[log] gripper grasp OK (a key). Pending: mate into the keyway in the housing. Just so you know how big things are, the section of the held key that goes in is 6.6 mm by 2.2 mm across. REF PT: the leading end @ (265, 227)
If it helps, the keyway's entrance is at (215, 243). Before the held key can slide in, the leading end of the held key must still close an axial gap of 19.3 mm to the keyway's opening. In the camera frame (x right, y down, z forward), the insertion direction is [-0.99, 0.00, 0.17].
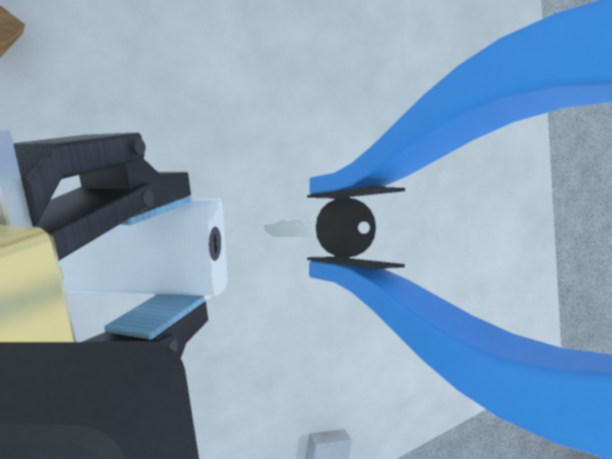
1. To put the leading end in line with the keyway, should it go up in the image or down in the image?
Down

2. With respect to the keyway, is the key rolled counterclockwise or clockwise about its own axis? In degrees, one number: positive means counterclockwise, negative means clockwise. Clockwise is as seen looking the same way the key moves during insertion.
-10.6

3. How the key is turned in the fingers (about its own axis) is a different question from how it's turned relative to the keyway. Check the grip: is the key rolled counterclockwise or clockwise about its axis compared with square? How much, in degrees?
0.0 deg

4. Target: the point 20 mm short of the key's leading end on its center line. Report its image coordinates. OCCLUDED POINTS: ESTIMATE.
(321, 227)

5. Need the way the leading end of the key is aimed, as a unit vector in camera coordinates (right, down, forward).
[-0.99, 0.00, 0.17]

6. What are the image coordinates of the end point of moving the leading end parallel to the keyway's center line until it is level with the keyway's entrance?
(212, 227)

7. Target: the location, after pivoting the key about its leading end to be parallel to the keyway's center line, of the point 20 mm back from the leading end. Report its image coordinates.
(321, 227)

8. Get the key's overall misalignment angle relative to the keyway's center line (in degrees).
0.0
